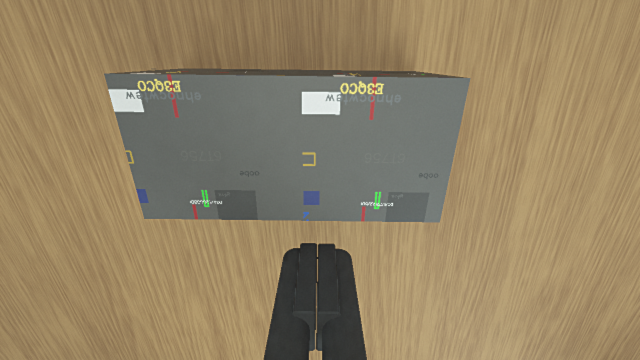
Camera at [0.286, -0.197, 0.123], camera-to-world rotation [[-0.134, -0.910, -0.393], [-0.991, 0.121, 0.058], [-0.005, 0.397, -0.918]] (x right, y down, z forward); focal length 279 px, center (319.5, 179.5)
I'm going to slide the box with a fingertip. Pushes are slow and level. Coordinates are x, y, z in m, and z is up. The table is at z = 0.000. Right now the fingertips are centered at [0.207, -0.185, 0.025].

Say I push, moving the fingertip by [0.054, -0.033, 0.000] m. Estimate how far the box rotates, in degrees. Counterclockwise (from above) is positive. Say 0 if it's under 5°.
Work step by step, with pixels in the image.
The push goes from [317, 259] to [387, 127].
In the image, it goes mostly up.
The center of mass is at [296, 135].
The push's line passes right of the center of mass.
Pushing up, right of the center of mass, turns it counterclockwise.
Answer: 35
